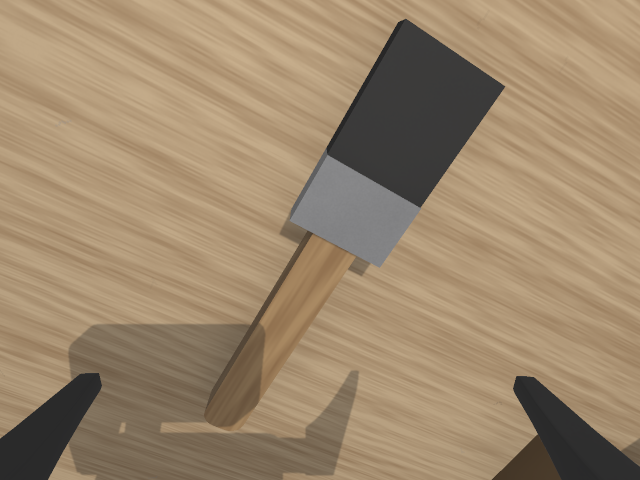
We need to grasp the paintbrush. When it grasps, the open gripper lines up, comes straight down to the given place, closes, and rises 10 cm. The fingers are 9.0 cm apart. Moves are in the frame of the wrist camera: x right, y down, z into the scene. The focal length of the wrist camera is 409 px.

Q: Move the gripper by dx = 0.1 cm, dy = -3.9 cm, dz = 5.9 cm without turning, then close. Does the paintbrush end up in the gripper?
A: Yes.

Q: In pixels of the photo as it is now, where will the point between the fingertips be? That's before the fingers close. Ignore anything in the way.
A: (315, 216)

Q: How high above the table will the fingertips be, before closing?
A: 0.6 cm
